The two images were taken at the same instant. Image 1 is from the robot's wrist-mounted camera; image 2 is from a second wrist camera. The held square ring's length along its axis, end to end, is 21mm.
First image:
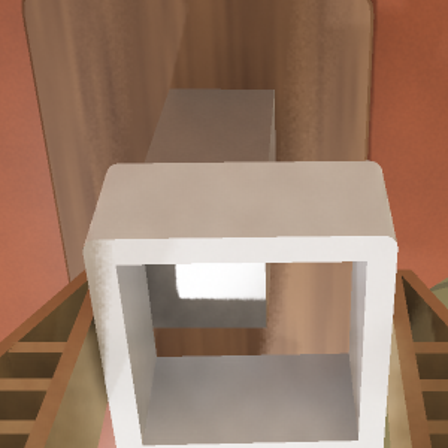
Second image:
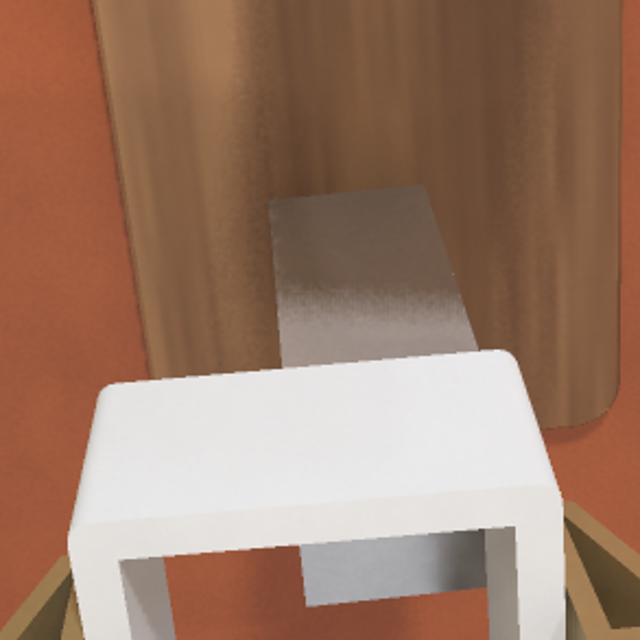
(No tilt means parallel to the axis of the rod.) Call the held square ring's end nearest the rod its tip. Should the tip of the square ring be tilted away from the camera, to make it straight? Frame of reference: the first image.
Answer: Yes

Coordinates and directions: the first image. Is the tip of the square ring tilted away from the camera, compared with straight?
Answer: No

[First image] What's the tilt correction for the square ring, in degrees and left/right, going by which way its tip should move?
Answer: 2° right

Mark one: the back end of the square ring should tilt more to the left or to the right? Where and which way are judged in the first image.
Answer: left

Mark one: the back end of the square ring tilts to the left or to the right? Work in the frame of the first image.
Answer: right

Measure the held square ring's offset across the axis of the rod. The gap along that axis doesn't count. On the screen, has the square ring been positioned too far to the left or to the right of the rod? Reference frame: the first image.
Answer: It has been positioned too far to the right.

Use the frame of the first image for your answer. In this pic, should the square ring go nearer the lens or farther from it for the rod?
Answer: Farther
